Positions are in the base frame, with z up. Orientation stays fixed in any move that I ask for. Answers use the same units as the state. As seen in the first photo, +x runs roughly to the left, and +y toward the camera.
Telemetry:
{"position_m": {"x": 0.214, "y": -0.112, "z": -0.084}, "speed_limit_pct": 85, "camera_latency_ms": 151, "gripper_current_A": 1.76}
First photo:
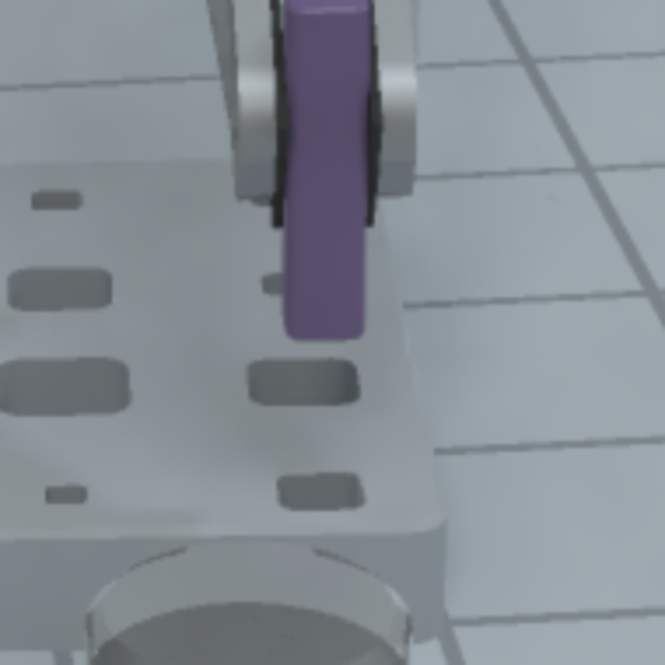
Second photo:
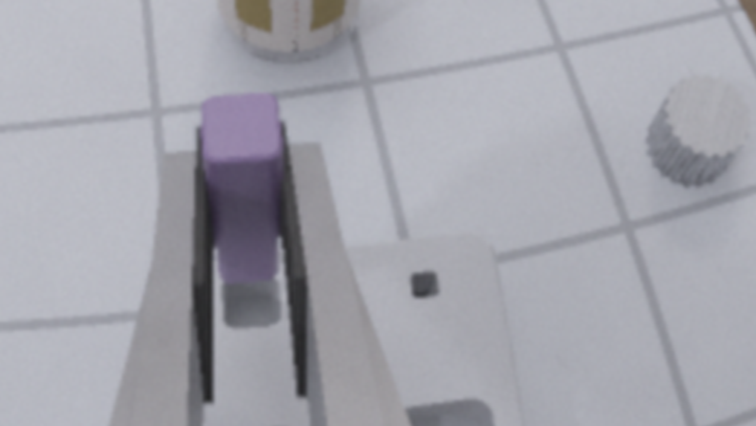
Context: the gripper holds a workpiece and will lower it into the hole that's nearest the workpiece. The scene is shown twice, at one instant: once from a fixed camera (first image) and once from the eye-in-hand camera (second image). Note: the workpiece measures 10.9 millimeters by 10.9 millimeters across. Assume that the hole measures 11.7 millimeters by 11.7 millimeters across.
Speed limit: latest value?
85%

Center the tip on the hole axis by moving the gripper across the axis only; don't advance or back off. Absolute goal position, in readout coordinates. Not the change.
{"x": 0.214, "y": -0.112, "z": -0.084}

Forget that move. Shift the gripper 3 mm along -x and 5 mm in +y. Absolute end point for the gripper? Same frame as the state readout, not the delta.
{"x": 0.211, "y": -0.107, "z": -0.084}
